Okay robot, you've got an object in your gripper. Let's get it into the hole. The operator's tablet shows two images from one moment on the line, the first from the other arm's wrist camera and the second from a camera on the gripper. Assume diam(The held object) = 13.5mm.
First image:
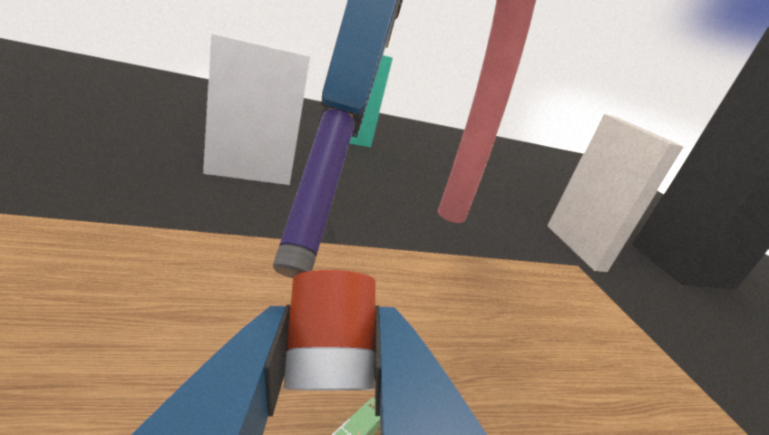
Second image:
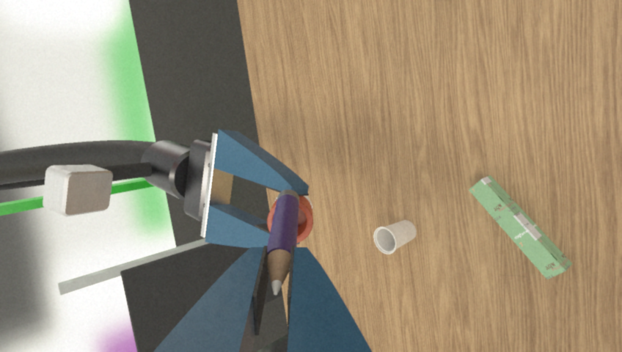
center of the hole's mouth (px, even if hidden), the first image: (334, 280)
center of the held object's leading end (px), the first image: (290, 273)
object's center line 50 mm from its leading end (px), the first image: (328, 153)
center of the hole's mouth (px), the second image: (290, 222)
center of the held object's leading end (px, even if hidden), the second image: (288, 198)
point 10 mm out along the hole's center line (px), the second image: (289, 226)
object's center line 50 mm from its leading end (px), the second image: (282, 241)
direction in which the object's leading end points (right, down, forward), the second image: [-0.01, -0.34, 0.94]
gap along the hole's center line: 0.1 cm
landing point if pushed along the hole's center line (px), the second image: (288, 198)
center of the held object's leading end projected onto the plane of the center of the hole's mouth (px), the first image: (290, 277)
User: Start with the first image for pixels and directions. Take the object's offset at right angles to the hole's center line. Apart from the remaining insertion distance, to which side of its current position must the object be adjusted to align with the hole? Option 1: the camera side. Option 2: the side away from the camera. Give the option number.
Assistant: 2
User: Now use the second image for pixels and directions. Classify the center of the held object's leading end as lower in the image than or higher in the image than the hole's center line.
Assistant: higher
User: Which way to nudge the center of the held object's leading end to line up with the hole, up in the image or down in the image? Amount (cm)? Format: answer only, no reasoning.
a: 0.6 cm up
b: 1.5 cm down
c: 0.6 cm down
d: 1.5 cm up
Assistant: b
